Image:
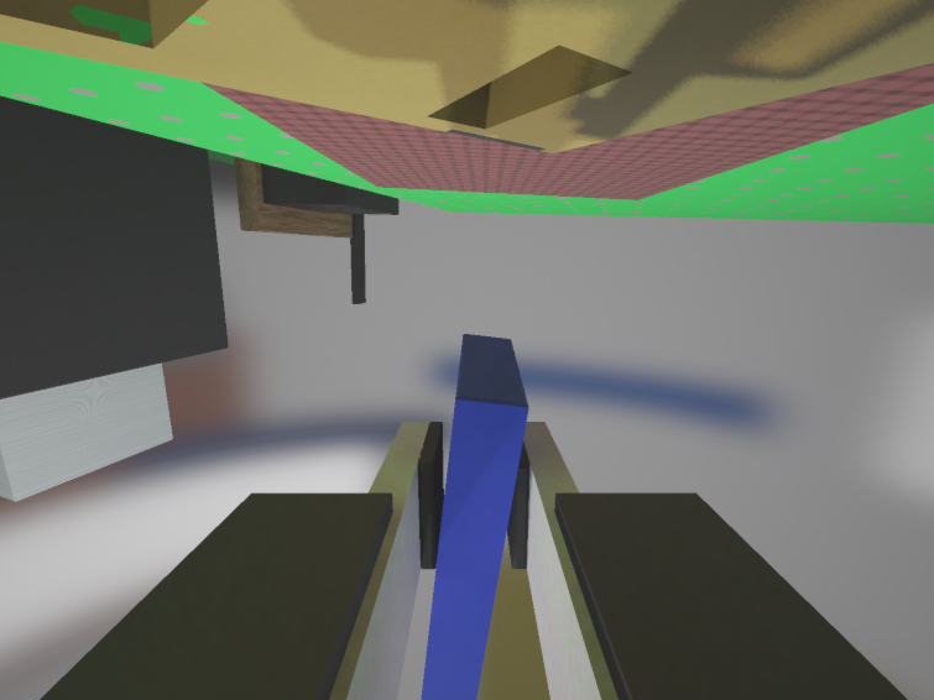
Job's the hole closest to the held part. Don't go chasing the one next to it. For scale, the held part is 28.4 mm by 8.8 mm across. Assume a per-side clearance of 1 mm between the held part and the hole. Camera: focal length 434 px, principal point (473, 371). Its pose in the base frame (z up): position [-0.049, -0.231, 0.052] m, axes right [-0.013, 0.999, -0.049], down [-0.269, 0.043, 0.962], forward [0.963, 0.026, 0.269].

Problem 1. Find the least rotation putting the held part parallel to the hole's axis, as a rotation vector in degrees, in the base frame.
[-4, -5, 0]
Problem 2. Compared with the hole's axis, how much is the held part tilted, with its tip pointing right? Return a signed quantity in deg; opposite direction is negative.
4
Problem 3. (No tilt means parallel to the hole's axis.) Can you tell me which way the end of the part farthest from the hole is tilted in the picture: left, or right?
Left
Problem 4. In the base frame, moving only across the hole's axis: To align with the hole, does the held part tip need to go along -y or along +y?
+y
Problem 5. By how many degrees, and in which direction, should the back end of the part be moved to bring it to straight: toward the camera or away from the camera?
4°, toward the camera
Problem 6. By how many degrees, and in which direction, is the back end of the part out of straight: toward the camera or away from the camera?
4°, away from the camera
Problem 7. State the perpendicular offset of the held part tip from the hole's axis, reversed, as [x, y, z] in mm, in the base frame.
[2.1, 1.0, 0.0]
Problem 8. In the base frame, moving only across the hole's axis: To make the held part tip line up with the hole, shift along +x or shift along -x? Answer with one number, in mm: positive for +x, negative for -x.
2.1
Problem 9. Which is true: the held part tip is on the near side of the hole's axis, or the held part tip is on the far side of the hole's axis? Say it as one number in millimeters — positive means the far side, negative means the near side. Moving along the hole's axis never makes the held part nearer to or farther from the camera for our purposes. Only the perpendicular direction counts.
-2.2
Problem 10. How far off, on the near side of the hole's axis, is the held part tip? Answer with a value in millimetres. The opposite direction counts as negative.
2.2
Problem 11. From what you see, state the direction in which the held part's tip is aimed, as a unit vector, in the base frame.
[-0.08, 0.07, -0.99]
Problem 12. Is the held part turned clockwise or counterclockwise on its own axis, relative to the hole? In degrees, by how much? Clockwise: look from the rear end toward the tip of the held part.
31° counterclockwise
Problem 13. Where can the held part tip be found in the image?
(489, 361)
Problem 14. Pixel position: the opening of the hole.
(512, 98)
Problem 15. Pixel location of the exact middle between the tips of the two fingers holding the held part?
(473, 464)
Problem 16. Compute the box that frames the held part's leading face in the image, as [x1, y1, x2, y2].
[455, 332, 529, 404]
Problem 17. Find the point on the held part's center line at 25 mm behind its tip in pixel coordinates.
(470, 501)
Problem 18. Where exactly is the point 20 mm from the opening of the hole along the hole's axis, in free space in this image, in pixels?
(502, 256)
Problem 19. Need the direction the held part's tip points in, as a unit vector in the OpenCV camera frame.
[0.12, -0.93, -0.34]
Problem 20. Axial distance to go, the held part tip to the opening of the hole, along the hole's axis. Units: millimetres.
35.1 mm
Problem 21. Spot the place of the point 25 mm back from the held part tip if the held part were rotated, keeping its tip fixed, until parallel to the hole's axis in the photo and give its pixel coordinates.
(480, 509)
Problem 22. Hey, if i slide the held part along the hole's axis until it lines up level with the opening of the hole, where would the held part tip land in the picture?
(505, 92)
